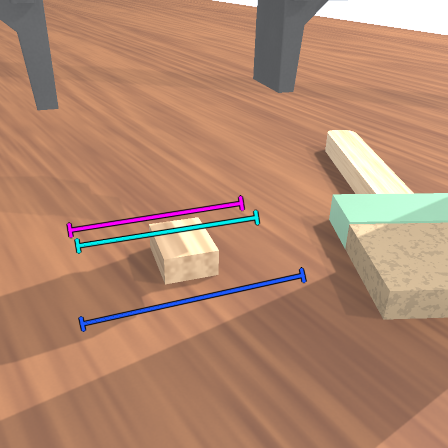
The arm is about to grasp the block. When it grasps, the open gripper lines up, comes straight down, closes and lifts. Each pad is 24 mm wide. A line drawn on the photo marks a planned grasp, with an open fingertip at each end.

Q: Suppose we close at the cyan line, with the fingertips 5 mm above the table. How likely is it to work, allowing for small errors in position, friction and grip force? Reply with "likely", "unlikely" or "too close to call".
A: likely

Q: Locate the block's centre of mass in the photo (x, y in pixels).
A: (182, 248)
